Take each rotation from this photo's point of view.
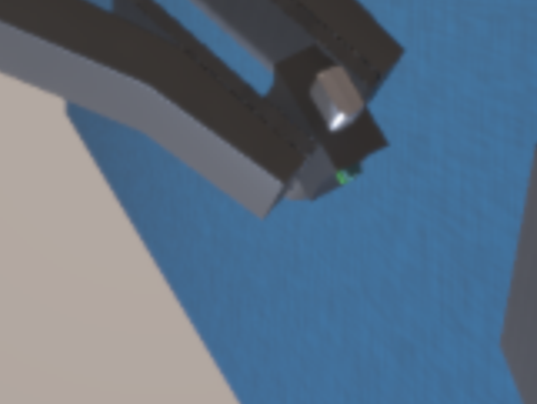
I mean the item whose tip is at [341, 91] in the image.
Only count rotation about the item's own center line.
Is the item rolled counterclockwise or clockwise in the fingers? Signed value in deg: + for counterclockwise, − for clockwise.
-19
